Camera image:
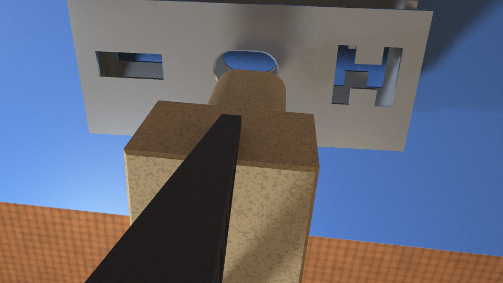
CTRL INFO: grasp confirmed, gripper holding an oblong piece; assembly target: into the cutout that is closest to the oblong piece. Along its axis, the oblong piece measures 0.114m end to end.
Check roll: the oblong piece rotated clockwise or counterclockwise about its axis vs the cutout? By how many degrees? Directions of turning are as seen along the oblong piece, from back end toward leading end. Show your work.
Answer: Across its leading end, its midline runs from [219, 87] to [283, 93]
Matched to the cutout, that would run from [219, 88] to [283, 92]
So it's rolled about 2° clockwise
So: clockwise, 2°
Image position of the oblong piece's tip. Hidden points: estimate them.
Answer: [251, 90]
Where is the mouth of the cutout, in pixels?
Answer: [245, 71]
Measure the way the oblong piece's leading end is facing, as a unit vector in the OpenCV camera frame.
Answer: [0.08, -0.46, 0.88]
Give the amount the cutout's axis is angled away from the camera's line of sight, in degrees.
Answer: 19°
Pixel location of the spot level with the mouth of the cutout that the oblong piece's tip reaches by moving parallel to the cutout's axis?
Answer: [255, 71]
